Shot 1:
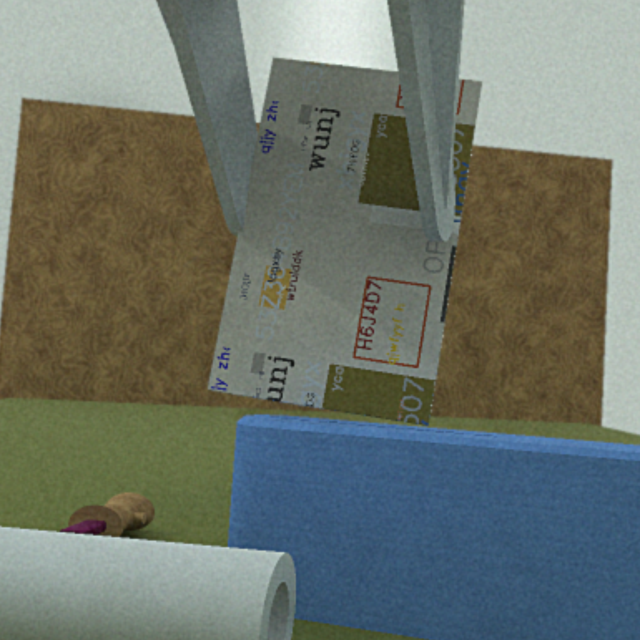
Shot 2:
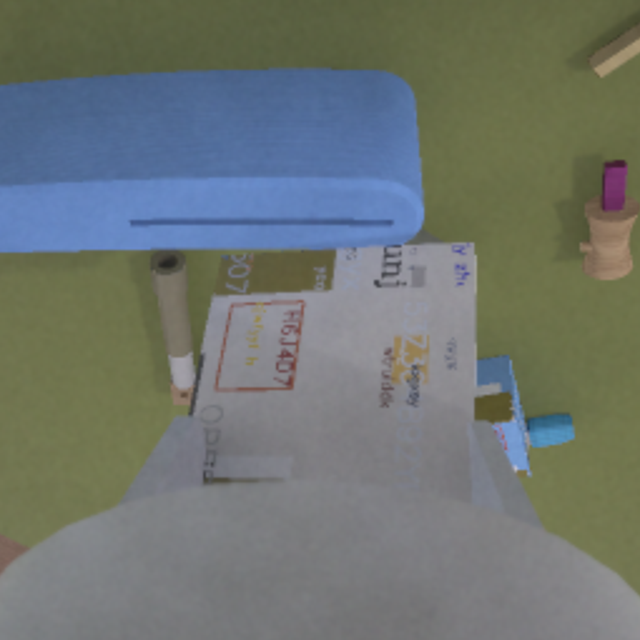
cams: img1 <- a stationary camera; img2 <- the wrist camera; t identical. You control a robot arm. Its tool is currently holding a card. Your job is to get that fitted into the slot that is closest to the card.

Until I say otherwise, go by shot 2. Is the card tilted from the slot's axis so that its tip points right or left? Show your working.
Tip at [343, 248]
50 mm back along its center line: [318, 476]
If it were straight, that would be at [338, 464]
The difference has a component of 17.5 px left
At about 5.81 px/mm, that's 17.5 / 5.81 = 3.0 mm
Its tail end leans asin(3.0 / 50) = 3° that way, so its tip points right
Answer: right

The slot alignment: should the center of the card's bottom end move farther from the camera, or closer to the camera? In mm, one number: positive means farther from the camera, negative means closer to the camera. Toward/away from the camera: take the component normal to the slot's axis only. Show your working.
Shot 2: tip at [343, 248], slot at [258, 221]
Shot 1: tip at [316, 407], slot at [378, 426]
Let g be the gap along the axis, d the offset away from shot 2's camera, and s the offset to the right in shot 2
s ≈ 18.1 mm
In shot 2 it looks 3.2 mm out along the axis: 0.7 g + 0.71 d - 0.06 s = 3.2
In shot 1 it looks 3.5 mm out along the axis: 1.0 g + 0.07 d + 0.03 s = 3.5
Solving: g = 2.7 mm, d = 3.4 mm
Answer: -3.4

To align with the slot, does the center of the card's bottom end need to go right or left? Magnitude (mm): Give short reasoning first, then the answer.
Tip at [343, 248], slot at [258, 221]
Gap along the axis ≈ 2.6 mm
Pushed straight in, it lands at [344, 239]
Its miss has a component of 87.2 px right
Scale that way ≈ 4.82 px/mm
Offset = 87.2 / 4.82 = 18.1 mm
Answer: 18.1 mm left

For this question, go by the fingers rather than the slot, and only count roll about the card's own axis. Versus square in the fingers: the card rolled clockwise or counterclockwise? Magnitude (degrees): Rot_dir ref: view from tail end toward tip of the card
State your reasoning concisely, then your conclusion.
Across its tip, its midline runs from [228, 256] to [467, 243]
Square in the fingers, that would run from [222, 241] to [466, 258]
So it's rolled about 12° counterclockwise
Answer: 12 degrees counterclockwise

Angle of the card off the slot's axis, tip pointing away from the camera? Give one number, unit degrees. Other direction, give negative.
-7

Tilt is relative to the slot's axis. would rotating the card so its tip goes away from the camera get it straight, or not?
yes

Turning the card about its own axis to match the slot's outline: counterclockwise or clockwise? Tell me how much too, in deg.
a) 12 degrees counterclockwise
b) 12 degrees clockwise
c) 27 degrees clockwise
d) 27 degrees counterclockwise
b

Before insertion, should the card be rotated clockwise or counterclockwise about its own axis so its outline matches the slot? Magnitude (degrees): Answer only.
12 degrees clockwise
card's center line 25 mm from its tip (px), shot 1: [334, 304]
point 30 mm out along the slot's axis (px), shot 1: [386, 294]
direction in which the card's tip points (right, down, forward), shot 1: [-0.16, 0.97, -0.17]
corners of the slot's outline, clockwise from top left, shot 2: [131, 219], [389, 220], [389, 226], [133, 225]
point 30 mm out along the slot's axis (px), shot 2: [243, 337]
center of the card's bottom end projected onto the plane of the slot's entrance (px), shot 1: [315, 419]

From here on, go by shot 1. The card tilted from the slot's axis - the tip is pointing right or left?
left

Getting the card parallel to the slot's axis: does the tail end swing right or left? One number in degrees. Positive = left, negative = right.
6
